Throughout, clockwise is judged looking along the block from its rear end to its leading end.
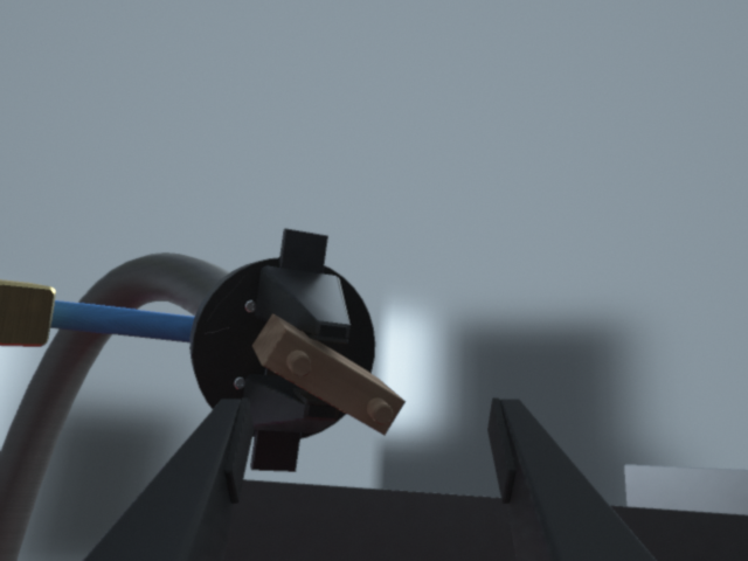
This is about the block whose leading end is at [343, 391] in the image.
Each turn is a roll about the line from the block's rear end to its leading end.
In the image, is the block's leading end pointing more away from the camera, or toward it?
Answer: toward
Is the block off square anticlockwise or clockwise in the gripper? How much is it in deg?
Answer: anticlockwise, 24.2 degrees
